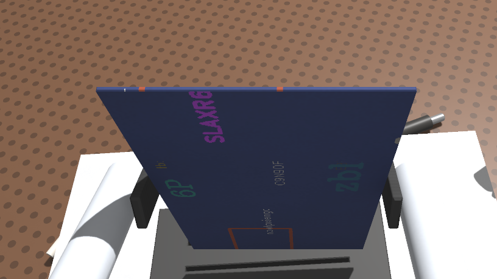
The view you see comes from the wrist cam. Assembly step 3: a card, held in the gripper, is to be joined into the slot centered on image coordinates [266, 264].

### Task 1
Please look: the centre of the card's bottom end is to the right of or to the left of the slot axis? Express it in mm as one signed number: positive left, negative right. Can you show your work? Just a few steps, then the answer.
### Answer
Leading end at (278, 248), slot at (266, 264)
Gap along the axis ≈ 8.6 mm
Pushed straight in, it lands at (280, 259)
Its miss has a component of 14.4 px right
Scale that way ≈ 3.01 px/mm
Offset = 14.4 / 3.01 = 4.8 mm
=> -4.8
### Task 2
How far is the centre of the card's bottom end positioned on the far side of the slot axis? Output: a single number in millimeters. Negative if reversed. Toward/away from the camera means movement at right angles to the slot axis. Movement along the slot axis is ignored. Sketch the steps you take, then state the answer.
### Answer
Leading end at (278, 248), slot at (266, 264)
Gap along the axis ≈ 8.6 mm
Pushed straight in, it lands at (280, 259)
Its miss has a component of 1.6 px to the far side
Scale that way ≈ 2.77 px/mm
Offset = 1.6 / 2.77 = 0.6 mm
=> +0.6
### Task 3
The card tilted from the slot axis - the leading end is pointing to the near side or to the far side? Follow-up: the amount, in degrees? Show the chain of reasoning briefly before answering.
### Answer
If it were straight, the card would be seen about 26° from end-on
It's seen about 18° from end-on
Its back end leans 26 - 18 = 8° to the near side, so its leading end points to the far side
=> 8° to the far side
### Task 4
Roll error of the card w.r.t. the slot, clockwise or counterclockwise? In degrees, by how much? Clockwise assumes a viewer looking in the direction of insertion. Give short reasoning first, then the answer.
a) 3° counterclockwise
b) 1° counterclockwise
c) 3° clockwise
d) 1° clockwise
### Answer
Across its leading end, its midline runs from (198, 248) to (358, 248)
Matched to the slot, that would run from (198, 251) to (358, 244)
So it's rolled about 3° clockwise
=> c
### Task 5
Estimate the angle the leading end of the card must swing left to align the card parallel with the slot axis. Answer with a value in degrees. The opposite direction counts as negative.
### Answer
-1
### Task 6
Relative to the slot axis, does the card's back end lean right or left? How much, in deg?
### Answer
1° right
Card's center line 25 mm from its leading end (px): (274, 219)
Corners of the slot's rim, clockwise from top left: (187, 266), (346, 257), (346, 261), (187, 270)
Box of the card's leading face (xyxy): [198, 246, 358, 249]
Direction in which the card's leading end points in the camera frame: [0.00, 0.47, 0.88]
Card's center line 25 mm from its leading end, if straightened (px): (270, 209)
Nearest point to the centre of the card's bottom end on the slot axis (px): (264, 253)
